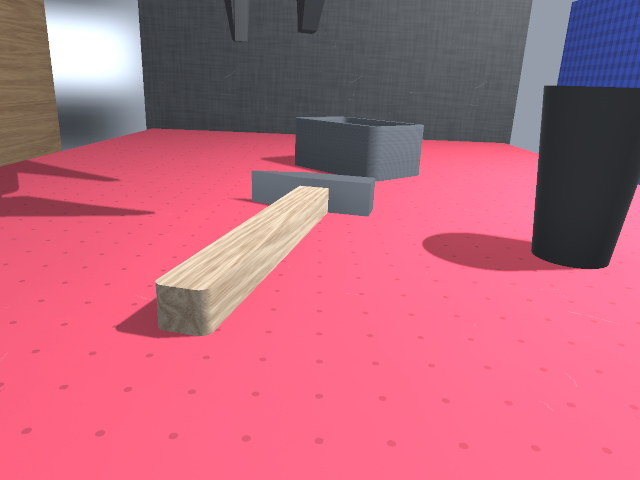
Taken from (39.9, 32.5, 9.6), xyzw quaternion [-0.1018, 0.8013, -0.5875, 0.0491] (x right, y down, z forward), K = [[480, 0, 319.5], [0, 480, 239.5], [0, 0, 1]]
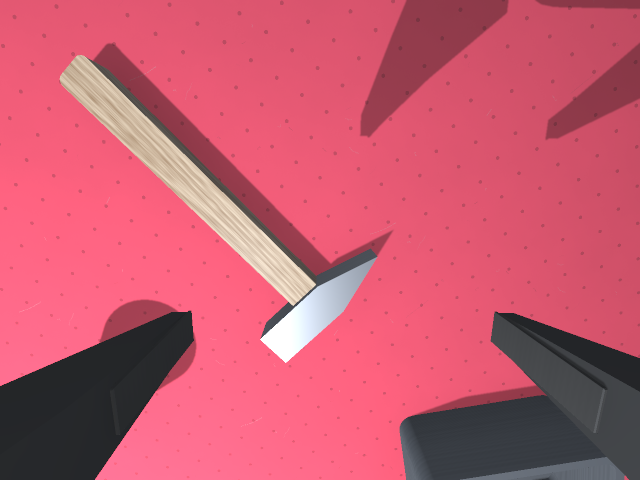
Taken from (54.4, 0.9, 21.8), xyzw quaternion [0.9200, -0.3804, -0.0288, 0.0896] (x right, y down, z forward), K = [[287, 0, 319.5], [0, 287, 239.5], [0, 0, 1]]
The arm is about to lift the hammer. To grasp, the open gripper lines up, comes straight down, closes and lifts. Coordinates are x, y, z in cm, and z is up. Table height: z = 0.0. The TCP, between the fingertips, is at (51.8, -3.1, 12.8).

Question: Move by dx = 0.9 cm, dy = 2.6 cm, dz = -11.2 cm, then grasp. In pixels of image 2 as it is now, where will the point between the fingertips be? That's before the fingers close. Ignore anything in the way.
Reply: (312, 217)

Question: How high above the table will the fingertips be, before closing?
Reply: 1.5 cm

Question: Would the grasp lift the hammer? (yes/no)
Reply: no
